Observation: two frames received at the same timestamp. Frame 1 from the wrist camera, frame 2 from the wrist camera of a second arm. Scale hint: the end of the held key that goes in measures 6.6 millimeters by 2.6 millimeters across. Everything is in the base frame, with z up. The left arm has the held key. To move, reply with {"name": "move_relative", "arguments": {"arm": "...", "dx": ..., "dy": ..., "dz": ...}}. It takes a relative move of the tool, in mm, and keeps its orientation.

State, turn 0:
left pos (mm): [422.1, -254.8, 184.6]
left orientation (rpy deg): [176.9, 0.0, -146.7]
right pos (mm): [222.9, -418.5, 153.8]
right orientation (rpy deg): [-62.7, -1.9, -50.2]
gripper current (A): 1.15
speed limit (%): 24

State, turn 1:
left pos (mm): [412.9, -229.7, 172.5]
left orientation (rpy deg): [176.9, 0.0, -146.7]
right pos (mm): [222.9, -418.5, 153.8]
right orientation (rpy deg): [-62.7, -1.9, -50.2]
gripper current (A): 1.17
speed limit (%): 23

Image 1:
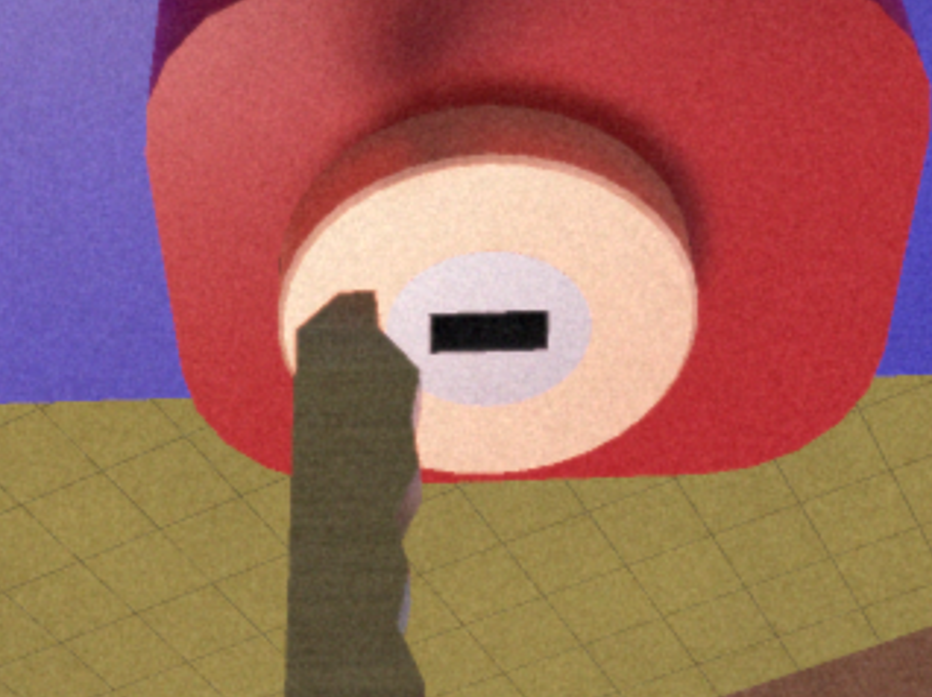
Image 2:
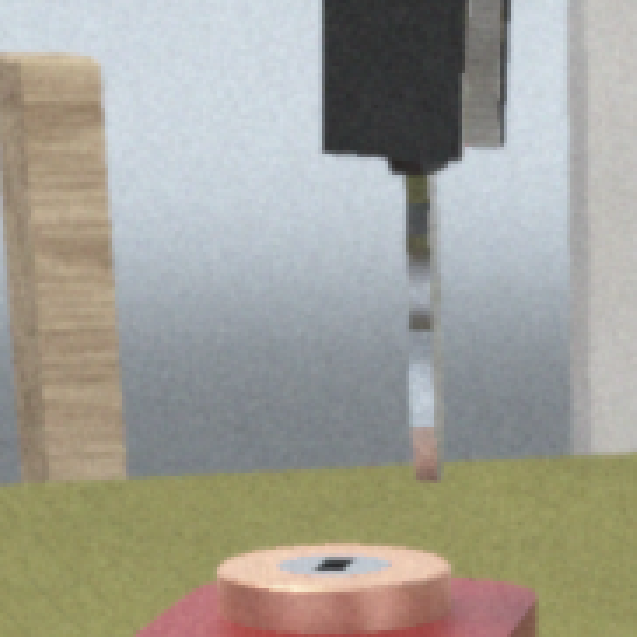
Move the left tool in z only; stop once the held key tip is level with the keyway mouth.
{"name": "move_relative", "arguments": {"arm": "left", "dx": 0.0, "dy": 0.0, "dz": -8.4}}
